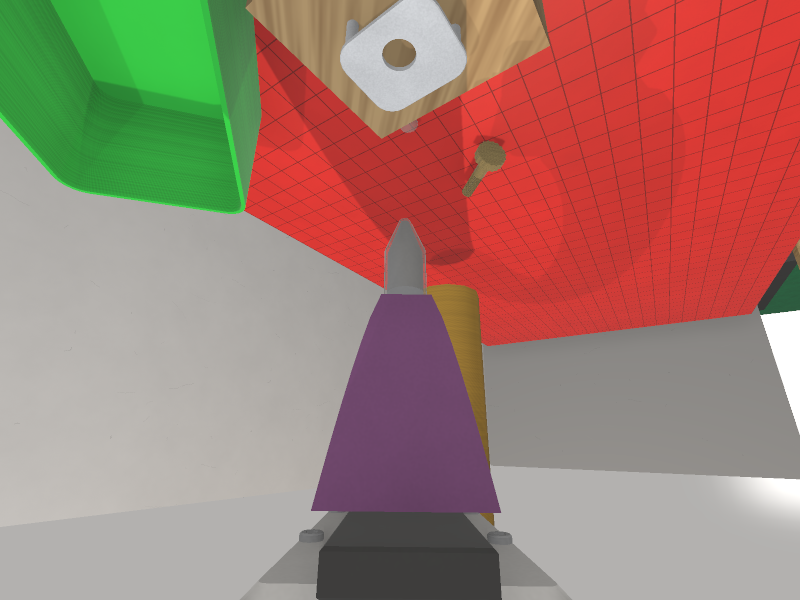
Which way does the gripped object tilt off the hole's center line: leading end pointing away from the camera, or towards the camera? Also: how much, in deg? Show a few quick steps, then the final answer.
If it were straight, the gripped object would be seen about 58° from end-on
It's seen about 57° from end-on
Its rear end leans 58 - 57 = 1° towards the camera, so its leading end points away from the camera
Answer: 1° away
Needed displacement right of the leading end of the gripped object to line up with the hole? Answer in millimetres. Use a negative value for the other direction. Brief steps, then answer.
Leading end at (404, 220), hole at (399, 55)
Gap along the axis ≈ 74.8 mm
Pushed straight in, it lands at (406, 56)
Its miss has a component of 7.2 px right
Scale that way ≈ 2.54 px/mm
Offset = 7.2 / 2.54 = 2.8 mm
Answer: -2.8
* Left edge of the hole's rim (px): (382, 55)
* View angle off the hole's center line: 37°
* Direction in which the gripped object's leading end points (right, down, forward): [0.00, -0.93, 0.37]
